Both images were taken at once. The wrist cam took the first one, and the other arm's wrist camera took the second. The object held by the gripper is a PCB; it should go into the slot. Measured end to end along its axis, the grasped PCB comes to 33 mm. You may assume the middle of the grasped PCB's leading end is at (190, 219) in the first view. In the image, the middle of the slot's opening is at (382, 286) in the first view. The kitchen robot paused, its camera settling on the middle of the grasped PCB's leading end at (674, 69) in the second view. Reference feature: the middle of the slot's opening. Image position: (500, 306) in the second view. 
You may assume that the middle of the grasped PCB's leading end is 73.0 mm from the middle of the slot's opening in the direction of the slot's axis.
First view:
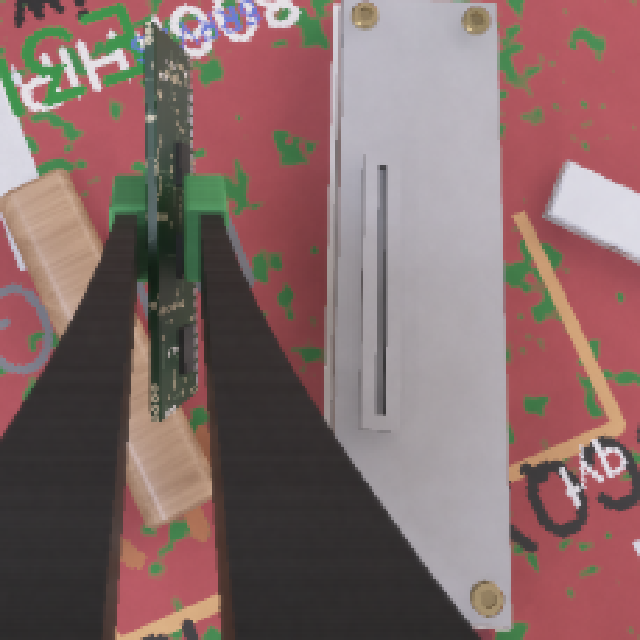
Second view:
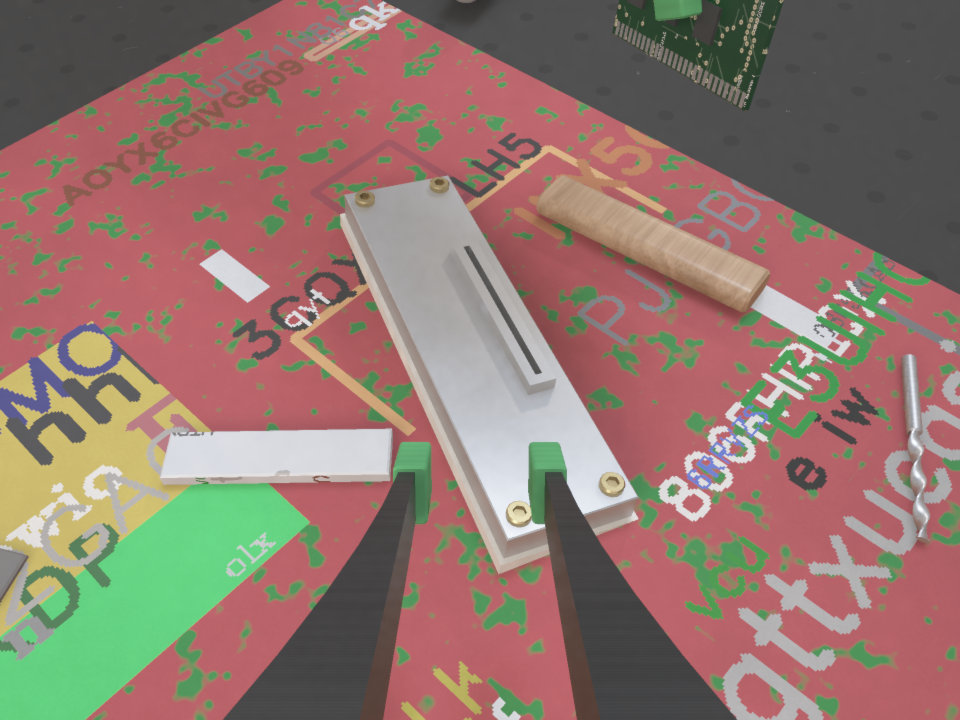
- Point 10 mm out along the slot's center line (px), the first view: (388, 279)
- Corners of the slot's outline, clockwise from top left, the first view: (378, 165), (387, 166), (385, 414), (376, 413)
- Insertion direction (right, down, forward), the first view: [0.04, 0.32, 0.95]
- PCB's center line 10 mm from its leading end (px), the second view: (685, 29)
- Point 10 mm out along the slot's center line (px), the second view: (503, 282)
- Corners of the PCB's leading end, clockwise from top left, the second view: (613, 34), (618, 34), (746, 109), (741, 110)
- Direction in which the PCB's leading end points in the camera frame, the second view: [-0.13, 0.80, 0.59]
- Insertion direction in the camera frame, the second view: [-0.09, 0.65, 0.76]
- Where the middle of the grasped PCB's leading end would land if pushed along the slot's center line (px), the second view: (617, 274)
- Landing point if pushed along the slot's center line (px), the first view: (198, 281)

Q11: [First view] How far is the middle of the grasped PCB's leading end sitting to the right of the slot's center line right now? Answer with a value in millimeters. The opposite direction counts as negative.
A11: -41

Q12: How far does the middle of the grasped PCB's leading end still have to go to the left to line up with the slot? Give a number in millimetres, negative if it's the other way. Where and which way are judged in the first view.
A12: -41

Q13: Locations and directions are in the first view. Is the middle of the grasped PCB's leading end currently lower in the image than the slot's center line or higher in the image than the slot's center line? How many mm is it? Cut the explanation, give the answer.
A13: 1 mm higher

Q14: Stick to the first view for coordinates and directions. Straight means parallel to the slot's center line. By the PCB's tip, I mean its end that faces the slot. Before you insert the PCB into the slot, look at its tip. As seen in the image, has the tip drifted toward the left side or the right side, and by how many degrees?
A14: The right side, 8 degrees

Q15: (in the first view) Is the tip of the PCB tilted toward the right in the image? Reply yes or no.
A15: yes

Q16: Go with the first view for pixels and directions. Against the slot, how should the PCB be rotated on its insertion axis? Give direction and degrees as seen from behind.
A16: Clockwise 4°

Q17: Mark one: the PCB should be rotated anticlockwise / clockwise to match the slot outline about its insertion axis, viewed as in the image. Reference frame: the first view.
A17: clockwise

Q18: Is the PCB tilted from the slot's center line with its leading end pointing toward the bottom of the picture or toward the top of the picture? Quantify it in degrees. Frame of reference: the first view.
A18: 10° up
